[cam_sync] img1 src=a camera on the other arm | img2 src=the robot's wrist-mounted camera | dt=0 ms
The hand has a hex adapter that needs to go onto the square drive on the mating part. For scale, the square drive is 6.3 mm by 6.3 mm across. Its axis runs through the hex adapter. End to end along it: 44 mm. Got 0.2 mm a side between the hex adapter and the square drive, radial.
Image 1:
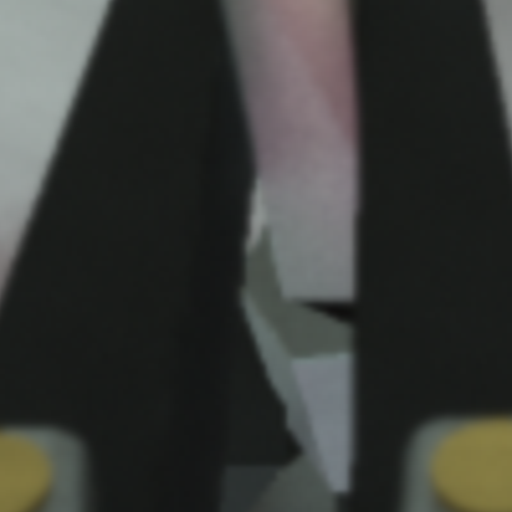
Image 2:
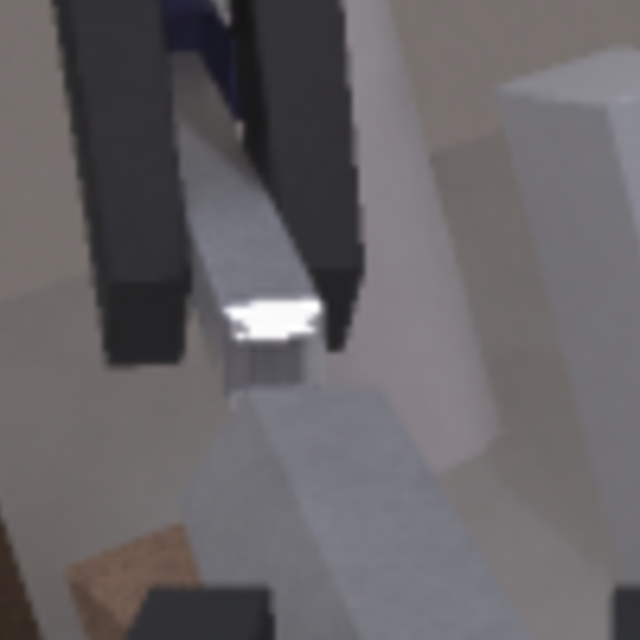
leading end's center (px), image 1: (336, 270)
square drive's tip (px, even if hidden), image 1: (329, 258)
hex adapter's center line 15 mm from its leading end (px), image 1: (348, 326)
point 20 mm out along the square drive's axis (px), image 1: (340, 339)
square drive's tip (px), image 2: (276, 361)
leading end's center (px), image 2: (308, 494)
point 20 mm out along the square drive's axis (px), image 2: (323, 476)
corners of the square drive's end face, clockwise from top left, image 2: (232, 323), (317, 317), (320, 397), (236, 404)
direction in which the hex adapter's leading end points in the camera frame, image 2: [-0.26, -0.34, 0.91]
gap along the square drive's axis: 14 mm
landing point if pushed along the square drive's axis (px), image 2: (278, 414)
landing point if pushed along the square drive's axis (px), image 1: (328, 209)
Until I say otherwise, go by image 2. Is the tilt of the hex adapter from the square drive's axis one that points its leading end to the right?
no
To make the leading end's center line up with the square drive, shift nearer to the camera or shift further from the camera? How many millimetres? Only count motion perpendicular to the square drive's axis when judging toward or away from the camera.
nearer, 3 mm
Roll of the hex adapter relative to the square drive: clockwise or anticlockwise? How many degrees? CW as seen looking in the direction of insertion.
anticlockwise, 26°
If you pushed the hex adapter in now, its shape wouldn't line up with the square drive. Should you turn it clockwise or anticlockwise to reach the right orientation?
Turn it clockwise.
